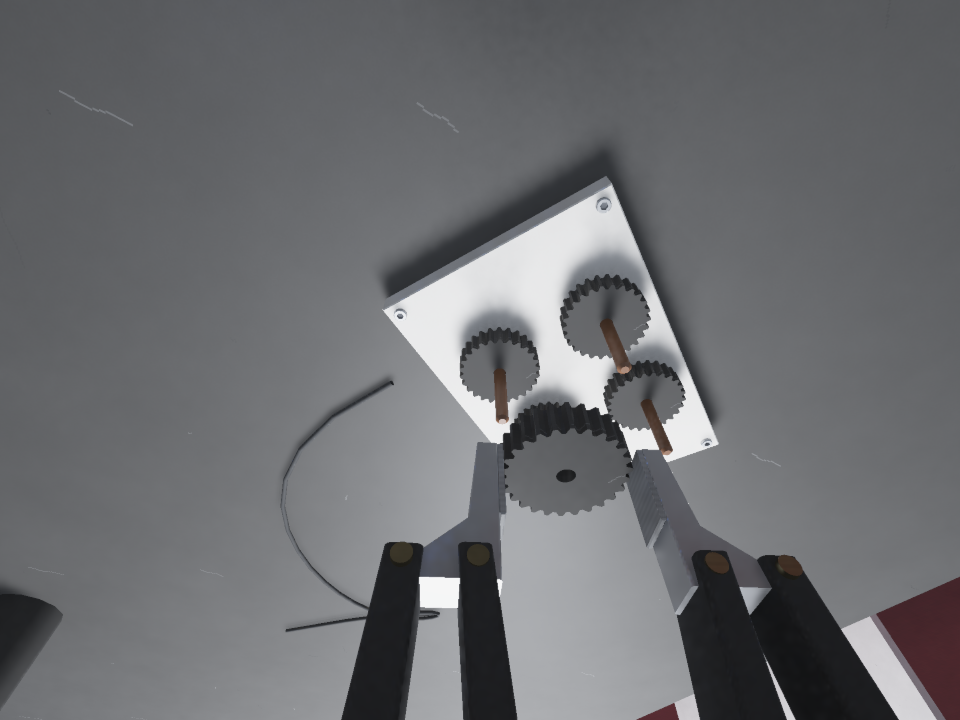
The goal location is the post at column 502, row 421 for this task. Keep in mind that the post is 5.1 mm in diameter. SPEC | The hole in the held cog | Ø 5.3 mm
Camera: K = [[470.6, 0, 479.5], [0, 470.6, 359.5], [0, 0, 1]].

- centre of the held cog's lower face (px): (561, 448)
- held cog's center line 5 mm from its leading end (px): (563, 462)
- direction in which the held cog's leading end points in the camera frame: [0.00, -0.59, 0.81]
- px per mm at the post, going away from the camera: 1.9
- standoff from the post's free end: 38.9 mm
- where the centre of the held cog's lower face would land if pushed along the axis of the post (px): (545, 365)
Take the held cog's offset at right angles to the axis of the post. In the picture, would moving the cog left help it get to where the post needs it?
Yes
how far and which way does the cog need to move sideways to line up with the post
17.9 mm left
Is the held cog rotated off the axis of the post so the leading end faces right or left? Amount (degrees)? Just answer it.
0.0°
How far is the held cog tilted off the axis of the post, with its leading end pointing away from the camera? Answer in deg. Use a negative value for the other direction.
0.0
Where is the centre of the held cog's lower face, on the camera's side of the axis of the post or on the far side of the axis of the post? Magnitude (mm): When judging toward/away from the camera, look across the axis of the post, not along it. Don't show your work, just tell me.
camera's side, 24.4 mm
